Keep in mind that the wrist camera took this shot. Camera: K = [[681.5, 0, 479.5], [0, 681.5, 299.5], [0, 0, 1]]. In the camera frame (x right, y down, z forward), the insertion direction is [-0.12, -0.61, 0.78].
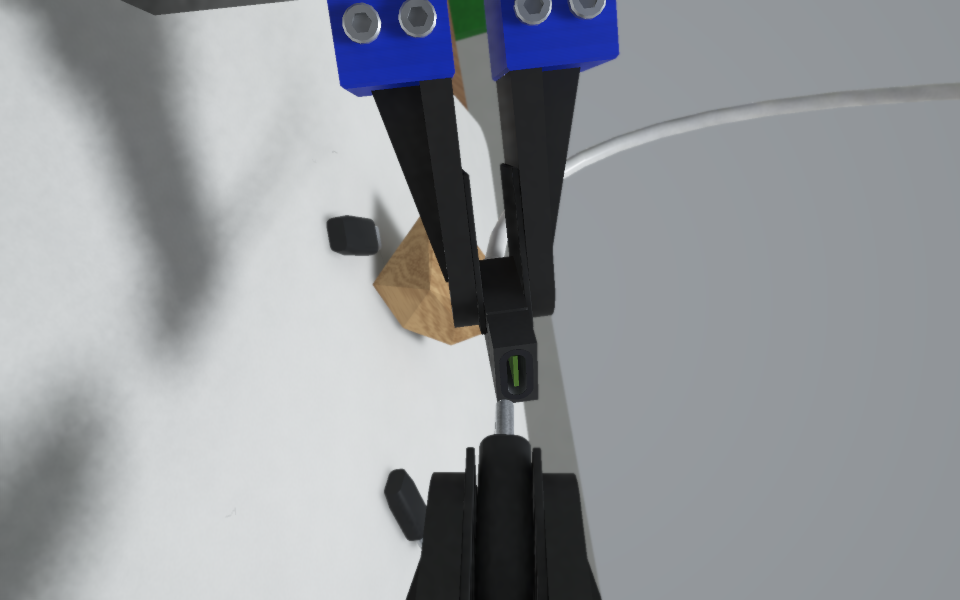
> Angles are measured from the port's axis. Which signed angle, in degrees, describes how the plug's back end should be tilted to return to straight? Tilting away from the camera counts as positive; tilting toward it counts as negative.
-3°
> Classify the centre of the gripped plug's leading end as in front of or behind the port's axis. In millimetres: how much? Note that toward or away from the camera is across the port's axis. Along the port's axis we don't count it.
3.9 mm in front
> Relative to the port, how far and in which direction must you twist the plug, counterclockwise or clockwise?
Twist it 6° counterclockwise.
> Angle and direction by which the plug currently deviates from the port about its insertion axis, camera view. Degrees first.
6° clockwise
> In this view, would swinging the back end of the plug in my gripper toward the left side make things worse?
Yes
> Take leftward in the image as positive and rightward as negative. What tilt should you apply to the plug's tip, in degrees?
9°
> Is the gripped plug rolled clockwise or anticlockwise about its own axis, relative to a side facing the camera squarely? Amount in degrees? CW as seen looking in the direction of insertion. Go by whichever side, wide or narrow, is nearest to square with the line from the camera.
3° clockwise
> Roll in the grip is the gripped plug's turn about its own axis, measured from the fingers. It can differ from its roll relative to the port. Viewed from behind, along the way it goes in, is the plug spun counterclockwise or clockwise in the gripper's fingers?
clockwise
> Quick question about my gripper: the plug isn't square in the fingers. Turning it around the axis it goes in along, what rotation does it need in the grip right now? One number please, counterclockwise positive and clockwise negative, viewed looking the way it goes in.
3°
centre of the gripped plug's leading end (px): (503, 416)
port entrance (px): (516, 375)
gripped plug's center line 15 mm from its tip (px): (503, 513)
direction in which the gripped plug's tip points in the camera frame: [0.02, -0.68, 0.73]
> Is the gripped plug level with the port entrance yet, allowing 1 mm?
no
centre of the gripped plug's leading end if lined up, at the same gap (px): (529, 429)
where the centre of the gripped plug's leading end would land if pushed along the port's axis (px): (492, 362)
